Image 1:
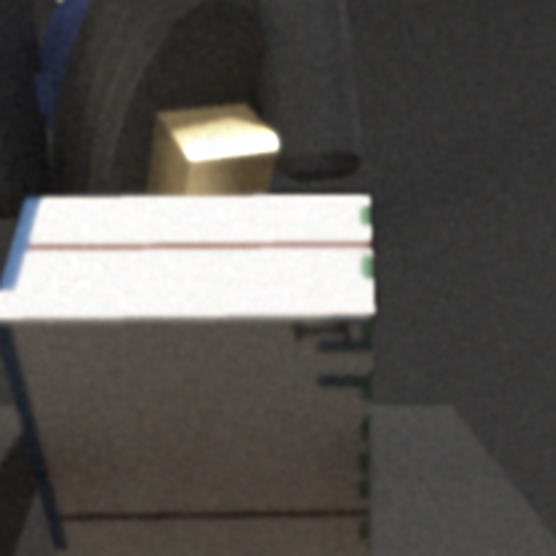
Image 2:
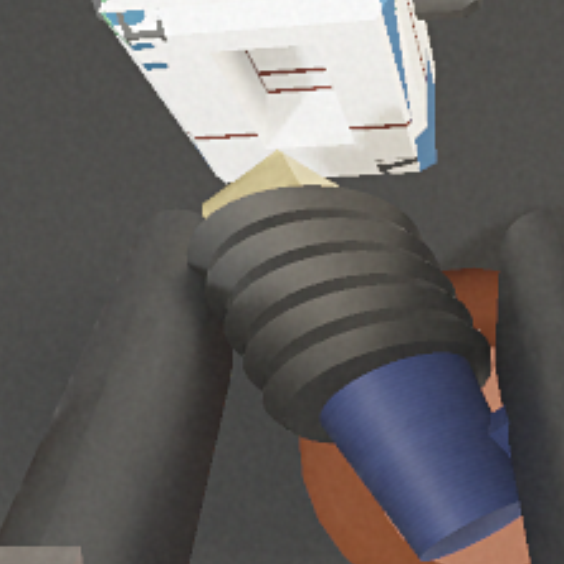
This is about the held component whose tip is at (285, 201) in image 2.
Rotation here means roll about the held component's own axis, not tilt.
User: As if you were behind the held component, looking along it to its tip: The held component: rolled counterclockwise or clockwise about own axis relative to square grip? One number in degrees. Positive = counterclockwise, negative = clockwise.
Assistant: 23
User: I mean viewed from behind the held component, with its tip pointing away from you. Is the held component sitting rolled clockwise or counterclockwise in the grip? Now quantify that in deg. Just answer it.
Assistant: 23 degrees counterclockwise
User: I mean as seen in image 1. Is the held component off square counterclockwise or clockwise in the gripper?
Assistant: clockwise
